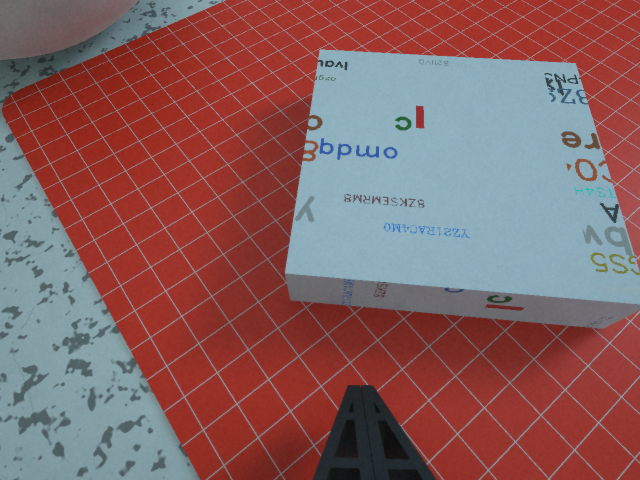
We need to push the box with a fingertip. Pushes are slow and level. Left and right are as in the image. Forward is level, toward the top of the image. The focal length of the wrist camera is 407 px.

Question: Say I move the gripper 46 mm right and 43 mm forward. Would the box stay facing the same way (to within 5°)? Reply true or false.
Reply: false

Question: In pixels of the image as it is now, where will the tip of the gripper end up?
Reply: [485, 265]

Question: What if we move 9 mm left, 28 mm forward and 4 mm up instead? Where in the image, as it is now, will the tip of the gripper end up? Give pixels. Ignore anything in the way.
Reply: [330, 302]

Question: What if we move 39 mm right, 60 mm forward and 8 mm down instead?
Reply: [450, 236]

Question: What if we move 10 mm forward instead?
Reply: [358, 363]

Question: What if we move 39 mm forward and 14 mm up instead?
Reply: [357, 261]

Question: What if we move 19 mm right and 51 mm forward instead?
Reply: [405, 248]
